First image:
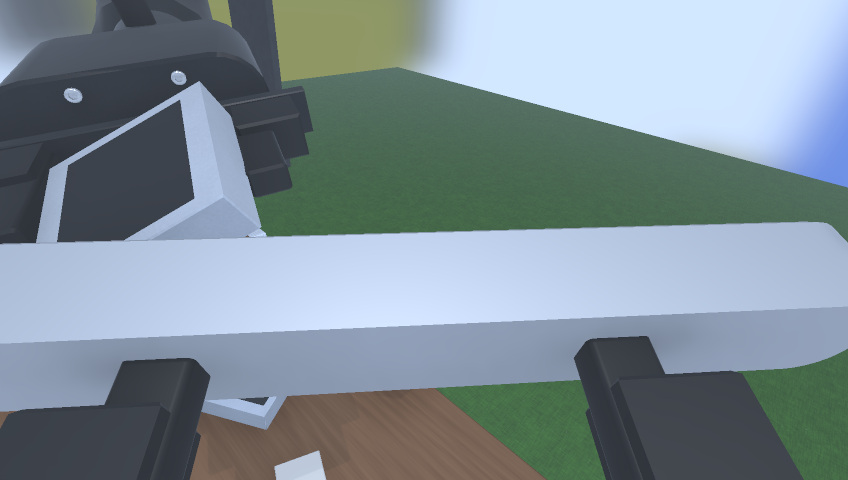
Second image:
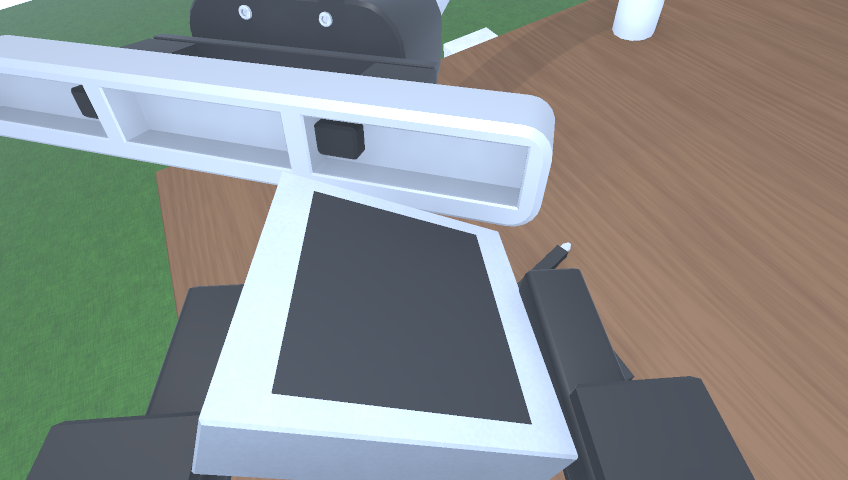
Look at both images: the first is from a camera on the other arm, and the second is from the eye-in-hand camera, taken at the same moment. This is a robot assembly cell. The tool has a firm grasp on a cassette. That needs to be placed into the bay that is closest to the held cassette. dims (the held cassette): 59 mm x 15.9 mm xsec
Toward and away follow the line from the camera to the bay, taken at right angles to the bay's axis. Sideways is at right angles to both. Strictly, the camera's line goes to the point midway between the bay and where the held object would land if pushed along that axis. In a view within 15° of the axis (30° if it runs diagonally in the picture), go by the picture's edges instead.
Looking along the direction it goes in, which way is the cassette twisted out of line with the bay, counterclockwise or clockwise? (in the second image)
It's twisted 21° clockwise out of line.
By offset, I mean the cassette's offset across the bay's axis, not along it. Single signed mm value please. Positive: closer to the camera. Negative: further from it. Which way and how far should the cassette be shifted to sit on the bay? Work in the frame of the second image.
13.0
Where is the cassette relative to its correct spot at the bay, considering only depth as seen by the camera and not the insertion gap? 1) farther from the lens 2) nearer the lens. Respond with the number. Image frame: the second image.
1
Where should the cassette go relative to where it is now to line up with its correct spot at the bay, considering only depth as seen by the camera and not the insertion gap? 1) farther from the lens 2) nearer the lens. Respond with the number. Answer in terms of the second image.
2
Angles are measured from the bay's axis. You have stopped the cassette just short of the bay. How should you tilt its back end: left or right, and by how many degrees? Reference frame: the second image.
Left, 19°
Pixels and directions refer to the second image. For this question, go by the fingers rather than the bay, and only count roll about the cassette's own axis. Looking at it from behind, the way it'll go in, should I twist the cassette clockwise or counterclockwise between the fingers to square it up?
counterclockwise
